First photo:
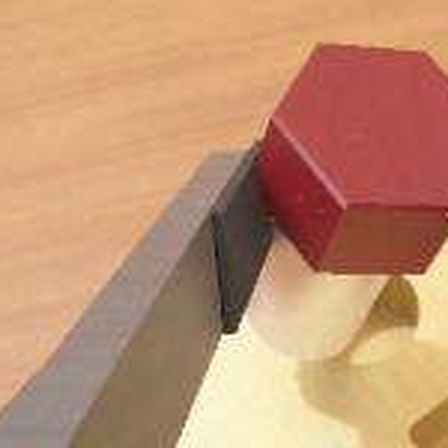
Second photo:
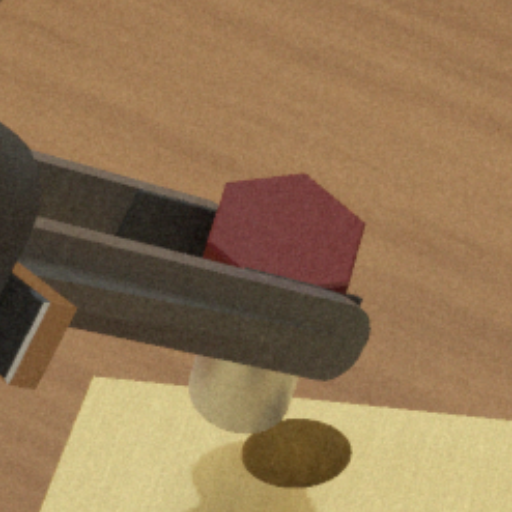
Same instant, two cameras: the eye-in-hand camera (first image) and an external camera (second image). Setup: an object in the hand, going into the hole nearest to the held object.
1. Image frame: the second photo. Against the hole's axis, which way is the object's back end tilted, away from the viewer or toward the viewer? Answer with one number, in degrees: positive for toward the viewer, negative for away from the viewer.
+15.3
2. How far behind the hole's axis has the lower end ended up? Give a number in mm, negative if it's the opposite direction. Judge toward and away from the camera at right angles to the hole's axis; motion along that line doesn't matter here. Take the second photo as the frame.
+3
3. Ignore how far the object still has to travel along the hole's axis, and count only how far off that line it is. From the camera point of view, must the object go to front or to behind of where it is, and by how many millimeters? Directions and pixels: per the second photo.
To front, 3 mm
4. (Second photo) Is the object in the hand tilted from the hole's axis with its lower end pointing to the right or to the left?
left
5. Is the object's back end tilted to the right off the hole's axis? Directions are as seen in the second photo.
yes
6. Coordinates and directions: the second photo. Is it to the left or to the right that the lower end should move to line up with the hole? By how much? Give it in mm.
9 mm right
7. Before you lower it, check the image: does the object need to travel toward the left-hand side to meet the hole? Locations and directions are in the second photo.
No
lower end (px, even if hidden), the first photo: x=301, y=310
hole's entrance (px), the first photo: x=361, y=311
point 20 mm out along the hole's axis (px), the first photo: x=352, y=240
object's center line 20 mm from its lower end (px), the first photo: x=334, y=237
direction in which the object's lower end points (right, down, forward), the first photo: [-0.31, 0.55, 0.78]
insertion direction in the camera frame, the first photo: [0.01, 0.58, 0.82]
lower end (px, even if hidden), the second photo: x=238, y=395
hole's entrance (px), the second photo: x=296, y=453
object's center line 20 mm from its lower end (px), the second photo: x=260, y=323
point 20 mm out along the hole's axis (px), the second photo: x=294, y=358
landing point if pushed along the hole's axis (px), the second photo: x=240, y=443
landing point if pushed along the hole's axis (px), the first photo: x=308, y=343
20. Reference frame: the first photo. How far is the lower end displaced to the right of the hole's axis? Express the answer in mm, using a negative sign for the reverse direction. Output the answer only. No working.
-9
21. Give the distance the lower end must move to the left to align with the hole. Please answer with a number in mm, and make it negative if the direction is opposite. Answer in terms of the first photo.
-9
